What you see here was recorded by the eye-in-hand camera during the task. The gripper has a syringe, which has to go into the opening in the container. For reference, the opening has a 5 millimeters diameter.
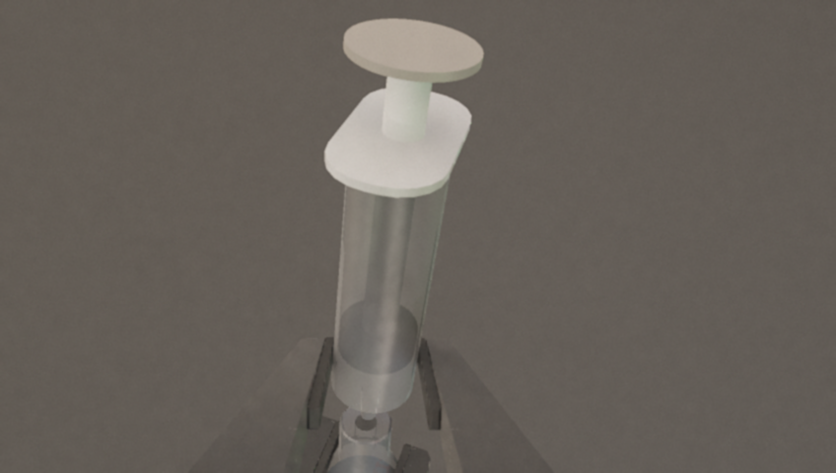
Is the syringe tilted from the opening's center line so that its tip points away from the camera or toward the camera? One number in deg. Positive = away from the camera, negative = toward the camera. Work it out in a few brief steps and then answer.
Tip at (368, 414)
50 mm back along its center line: (390, 237)
If it were straight, that would be at (378, 235)
The difference has a component of 1.3 px toward the camera
At about 3.19 px/mm, that's 1.3 / 3.19 = 0.4 mm
Its tail end leans asin(0.4 / 50) = 0° that way
=> 0
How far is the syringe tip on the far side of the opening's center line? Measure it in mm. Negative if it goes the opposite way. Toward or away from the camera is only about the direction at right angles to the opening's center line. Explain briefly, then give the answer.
Tip at (368, 414), opening at (366, 421)
Gap along the axis ≈ 0.9 mm
Pushed straight in, it lands at (368, 416)
Its miss has a component of 5.5 px away from the camera
Scale that way ≈ 3.54 px/mm
Offset = 5.5 / 3.54 = 1.6 mm
=> 1.6
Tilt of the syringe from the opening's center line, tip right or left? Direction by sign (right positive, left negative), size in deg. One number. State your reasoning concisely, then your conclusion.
Tip at (368, 414)
50 mm back along its center line: (390, 237)
If it were straight, that would be at (378, 235)
The difference has a component of 11.5 px right
At about 5.45 px/mm, that's 11.5 / 5.45 = 2.1 mm
Its tail end leans asin(2.1 / 50) = 2° that way, so its tip points left
=> -2
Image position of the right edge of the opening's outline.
(376, 422)
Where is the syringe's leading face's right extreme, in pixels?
(375, 414)
